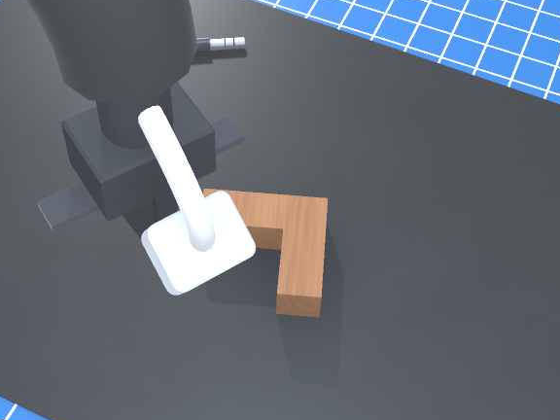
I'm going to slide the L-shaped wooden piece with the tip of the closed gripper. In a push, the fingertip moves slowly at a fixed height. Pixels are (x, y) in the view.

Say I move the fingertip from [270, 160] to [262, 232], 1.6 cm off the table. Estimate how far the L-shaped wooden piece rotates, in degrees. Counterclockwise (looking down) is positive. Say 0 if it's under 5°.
20
